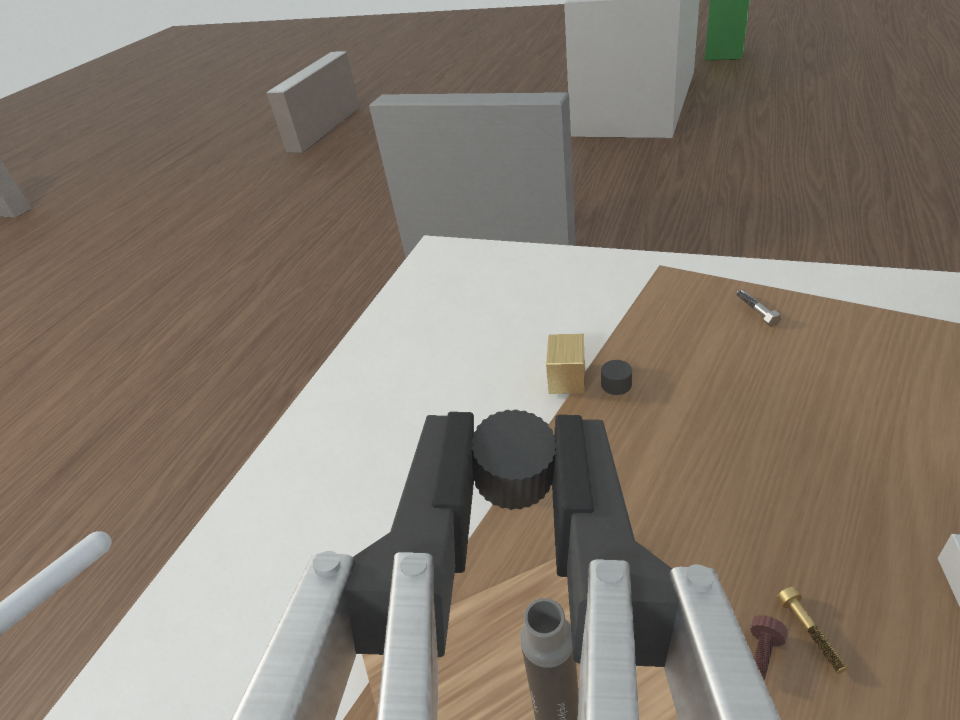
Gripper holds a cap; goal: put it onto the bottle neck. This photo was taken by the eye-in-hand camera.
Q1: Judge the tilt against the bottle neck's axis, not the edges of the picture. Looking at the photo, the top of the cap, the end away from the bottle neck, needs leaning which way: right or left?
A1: left

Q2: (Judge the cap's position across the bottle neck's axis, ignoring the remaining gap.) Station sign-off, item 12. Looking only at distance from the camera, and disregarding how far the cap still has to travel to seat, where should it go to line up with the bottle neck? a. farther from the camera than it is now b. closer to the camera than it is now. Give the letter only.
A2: a

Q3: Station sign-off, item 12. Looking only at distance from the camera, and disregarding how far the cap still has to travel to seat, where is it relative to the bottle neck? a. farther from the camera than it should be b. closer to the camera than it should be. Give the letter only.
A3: b

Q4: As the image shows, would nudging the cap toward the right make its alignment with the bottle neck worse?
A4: No

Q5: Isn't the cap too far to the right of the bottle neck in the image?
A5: No

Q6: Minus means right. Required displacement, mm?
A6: -3 mm

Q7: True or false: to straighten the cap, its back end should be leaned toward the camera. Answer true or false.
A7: false

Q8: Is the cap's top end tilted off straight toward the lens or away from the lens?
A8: Toward the lens, 8 degrees.
